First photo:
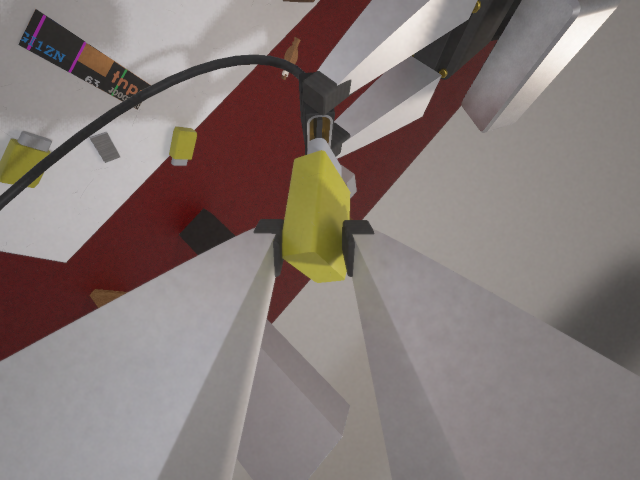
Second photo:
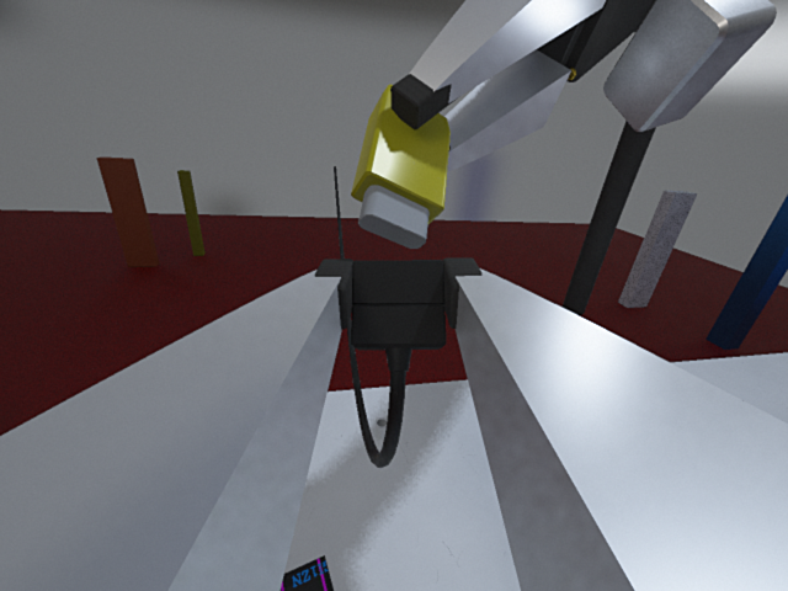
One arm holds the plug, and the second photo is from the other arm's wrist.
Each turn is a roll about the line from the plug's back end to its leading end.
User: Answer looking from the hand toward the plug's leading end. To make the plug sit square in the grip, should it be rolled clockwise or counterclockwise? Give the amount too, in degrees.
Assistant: Clockwise, 28°
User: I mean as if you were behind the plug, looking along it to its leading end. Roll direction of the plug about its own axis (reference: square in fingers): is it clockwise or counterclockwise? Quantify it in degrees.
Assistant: Counterclockwise, 28°
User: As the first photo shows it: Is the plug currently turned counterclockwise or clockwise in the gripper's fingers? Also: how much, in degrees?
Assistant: Counterclockwise, 28°
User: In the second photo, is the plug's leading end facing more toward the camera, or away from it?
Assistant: Toward
